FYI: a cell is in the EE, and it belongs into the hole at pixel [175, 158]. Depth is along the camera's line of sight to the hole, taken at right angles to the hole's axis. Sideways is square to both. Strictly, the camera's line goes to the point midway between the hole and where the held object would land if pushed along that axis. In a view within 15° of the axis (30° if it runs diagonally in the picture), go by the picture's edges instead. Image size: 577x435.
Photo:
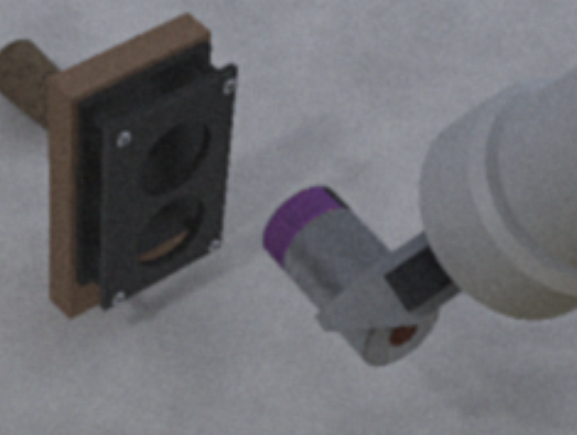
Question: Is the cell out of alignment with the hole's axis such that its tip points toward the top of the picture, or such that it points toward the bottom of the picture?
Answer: up
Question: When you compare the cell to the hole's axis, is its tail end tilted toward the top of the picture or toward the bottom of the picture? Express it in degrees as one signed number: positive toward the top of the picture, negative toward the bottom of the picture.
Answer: -5
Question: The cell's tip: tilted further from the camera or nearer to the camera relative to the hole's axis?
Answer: further
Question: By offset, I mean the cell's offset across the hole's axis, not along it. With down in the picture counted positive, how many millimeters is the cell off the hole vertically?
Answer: -13.7 mm
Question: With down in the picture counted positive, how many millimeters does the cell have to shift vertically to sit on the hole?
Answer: 13.7 mm
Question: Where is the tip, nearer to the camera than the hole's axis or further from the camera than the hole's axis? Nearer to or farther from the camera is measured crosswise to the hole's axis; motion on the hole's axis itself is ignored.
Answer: further
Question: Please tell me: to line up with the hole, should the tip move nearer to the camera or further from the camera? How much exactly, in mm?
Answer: nearer, 5.0 mm
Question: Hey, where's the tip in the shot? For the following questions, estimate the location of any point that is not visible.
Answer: (299,220)
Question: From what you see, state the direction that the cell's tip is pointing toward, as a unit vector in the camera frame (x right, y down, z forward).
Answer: [-0.49, -0.61, 0.62]
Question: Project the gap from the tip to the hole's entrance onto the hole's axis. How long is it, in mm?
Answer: 54.8 mm
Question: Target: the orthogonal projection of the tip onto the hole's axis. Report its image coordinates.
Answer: (268,243)
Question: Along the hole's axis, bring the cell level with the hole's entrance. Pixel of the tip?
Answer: (204,136)
